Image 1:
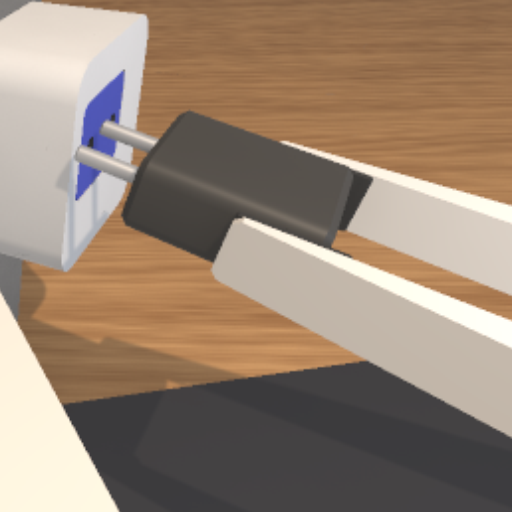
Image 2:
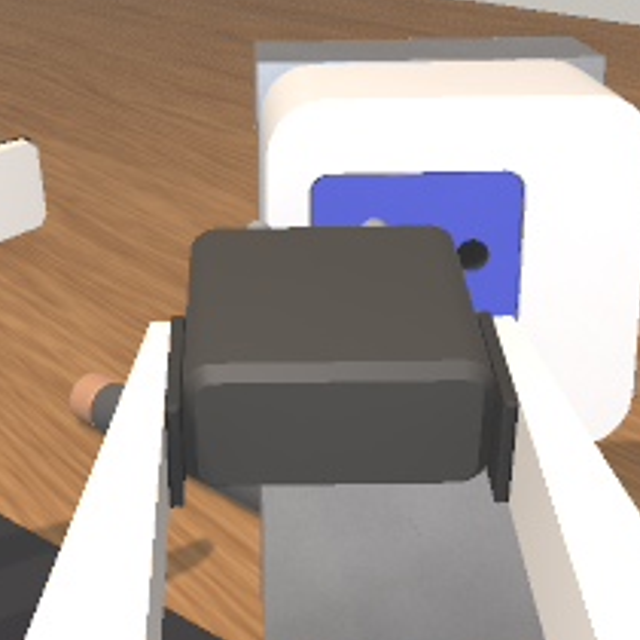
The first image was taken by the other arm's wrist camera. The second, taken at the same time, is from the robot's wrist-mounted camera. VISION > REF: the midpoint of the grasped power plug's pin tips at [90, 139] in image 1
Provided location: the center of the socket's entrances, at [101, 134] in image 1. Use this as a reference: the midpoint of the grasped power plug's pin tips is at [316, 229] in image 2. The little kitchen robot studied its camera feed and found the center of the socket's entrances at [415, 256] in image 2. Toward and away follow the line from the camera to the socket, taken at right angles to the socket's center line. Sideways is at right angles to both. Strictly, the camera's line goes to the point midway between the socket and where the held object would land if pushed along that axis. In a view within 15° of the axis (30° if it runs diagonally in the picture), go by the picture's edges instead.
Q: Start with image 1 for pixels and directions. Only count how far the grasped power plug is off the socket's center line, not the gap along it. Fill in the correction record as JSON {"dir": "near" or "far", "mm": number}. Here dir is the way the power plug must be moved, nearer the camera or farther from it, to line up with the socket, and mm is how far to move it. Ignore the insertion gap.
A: {"dir": "far", "mm": 18}
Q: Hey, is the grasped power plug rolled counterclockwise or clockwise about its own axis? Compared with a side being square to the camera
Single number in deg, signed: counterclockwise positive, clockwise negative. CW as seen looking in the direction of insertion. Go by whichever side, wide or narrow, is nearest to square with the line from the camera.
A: 27
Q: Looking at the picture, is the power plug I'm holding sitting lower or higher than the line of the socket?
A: lower
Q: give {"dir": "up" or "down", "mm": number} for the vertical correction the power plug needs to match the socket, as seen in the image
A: {"dir": "up", "mm": 2}
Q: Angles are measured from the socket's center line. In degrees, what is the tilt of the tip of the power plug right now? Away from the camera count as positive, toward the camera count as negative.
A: -4°
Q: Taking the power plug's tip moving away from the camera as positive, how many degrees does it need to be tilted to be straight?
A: 4°
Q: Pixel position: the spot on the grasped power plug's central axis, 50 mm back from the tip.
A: [294, 218]
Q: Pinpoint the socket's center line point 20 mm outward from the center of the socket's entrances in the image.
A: [176, 148]
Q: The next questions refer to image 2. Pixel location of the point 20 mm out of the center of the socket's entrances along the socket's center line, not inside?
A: [433, 295]
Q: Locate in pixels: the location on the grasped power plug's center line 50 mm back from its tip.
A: [334, 399]
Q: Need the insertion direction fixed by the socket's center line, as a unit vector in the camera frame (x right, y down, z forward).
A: [-0.02, -0.34, 0.94]
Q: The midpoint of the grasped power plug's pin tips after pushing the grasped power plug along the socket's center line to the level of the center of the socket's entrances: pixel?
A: [315, 226]
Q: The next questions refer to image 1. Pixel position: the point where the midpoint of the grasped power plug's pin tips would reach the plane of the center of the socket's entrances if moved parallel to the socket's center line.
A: [82, 137]
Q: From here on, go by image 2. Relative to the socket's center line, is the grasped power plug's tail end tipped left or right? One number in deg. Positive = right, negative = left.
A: -4
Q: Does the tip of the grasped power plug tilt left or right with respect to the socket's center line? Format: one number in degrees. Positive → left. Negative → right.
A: -4
